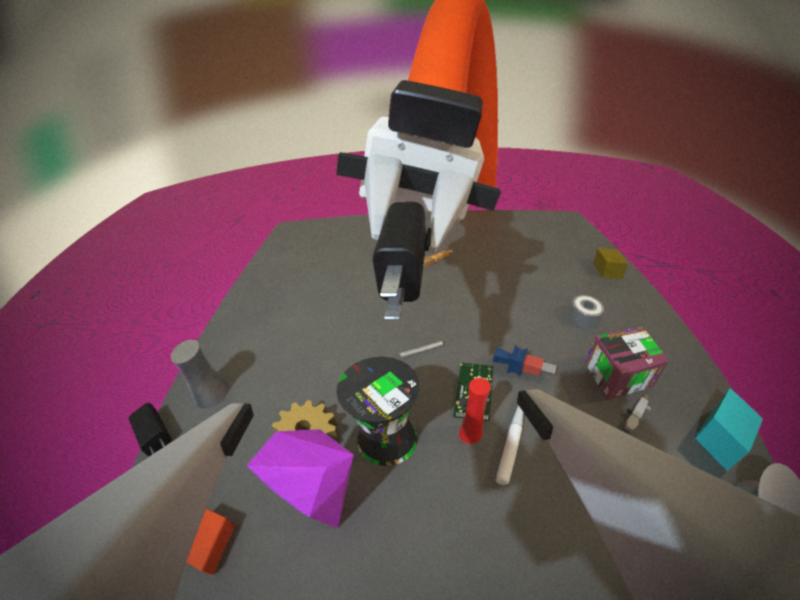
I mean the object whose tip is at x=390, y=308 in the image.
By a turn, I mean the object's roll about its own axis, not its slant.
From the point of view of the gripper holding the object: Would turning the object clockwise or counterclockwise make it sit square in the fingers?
Counterclockwise
